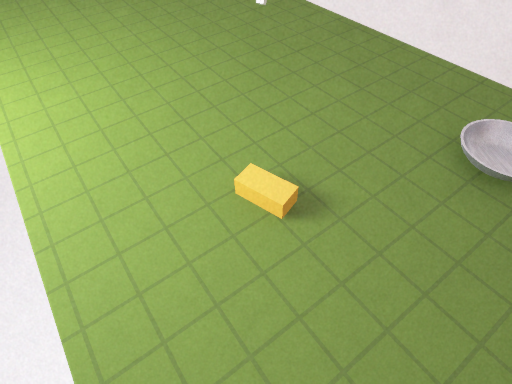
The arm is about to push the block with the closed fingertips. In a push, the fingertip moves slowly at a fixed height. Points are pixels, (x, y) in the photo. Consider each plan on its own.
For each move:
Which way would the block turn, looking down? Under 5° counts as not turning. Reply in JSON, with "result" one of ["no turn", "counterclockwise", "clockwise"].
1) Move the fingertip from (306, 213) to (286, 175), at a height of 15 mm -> {"result": "counterclockwise"}
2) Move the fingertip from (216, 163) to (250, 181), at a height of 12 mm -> {"result": "no turn"}
